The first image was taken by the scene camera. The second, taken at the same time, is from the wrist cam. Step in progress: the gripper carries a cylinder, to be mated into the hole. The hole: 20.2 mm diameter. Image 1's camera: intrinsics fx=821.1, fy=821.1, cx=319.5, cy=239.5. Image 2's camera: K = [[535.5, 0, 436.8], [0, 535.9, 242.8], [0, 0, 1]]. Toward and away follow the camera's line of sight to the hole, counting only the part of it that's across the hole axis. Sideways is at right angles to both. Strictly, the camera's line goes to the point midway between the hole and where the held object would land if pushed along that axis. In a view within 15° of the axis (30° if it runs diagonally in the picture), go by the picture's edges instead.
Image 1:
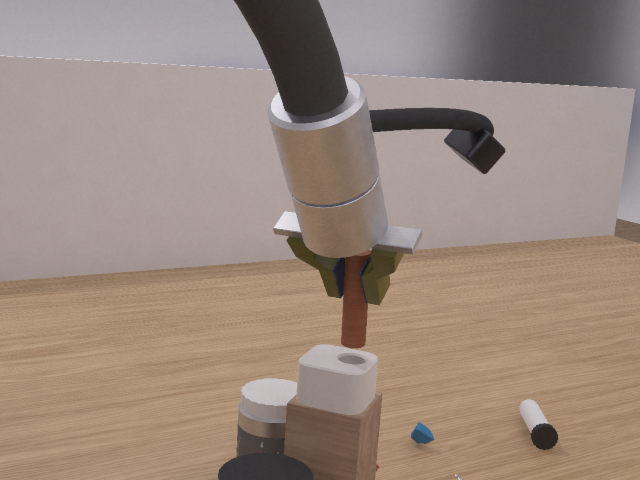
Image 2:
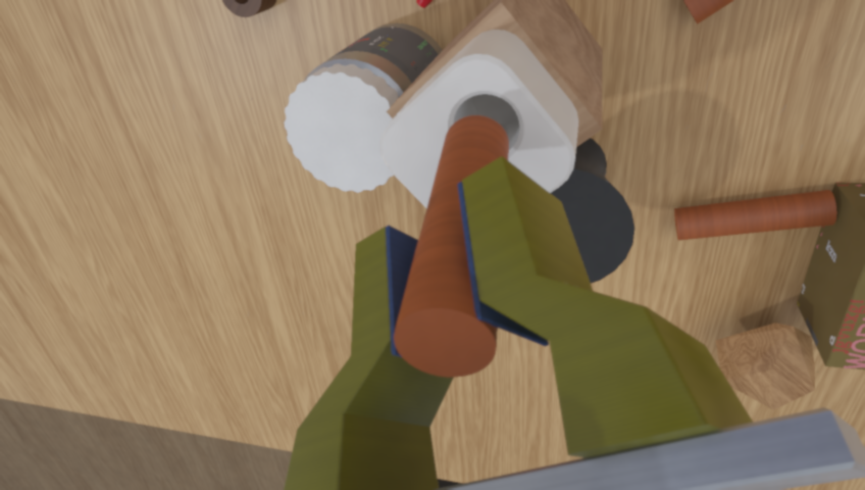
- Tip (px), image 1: [353, 342]
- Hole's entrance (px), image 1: [352, 358]
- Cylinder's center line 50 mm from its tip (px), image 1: [356, 280]
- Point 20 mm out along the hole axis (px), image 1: [354, 332]
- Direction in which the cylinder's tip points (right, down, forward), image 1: [-0.04, 0.93, 0.35]
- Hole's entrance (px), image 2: [485, 128]
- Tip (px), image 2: [476, 145]
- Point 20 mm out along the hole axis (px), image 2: [472, 156]
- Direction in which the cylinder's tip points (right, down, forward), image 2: [0.13, -0.62, 0.77]
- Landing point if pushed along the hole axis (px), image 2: [484, 129]
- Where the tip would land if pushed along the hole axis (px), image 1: [352, 358]
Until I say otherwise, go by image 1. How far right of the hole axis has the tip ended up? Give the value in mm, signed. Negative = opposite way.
-0.2
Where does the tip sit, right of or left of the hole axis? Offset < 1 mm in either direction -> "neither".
neither
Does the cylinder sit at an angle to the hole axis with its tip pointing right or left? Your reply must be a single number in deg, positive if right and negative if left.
1
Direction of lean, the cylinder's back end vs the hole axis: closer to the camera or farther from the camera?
Closer
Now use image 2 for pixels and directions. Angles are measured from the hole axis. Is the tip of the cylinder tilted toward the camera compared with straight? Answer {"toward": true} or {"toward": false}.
{"toward": true}
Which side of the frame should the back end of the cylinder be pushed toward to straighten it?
Left
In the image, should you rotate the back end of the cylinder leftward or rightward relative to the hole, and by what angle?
Leftward, 8°
